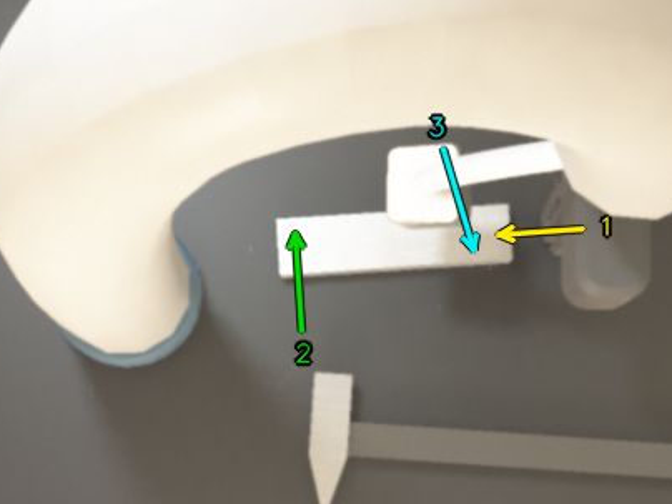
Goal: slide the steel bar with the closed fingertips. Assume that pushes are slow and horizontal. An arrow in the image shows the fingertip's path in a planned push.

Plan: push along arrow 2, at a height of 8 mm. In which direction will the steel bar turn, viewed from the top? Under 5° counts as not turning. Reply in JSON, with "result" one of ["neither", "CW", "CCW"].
{"result": "CW"}
